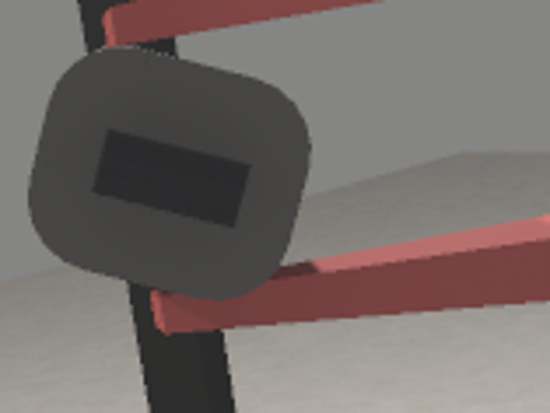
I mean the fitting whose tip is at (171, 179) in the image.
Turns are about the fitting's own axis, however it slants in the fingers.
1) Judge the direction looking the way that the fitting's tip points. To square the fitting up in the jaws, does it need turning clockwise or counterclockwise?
Clockwise

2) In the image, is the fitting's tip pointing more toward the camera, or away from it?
Toward

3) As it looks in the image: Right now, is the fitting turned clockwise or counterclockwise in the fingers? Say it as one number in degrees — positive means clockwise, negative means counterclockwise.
24

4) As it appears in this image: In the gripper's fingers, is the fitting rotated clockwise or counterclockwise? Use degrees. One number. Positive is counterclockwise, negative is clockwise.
-24
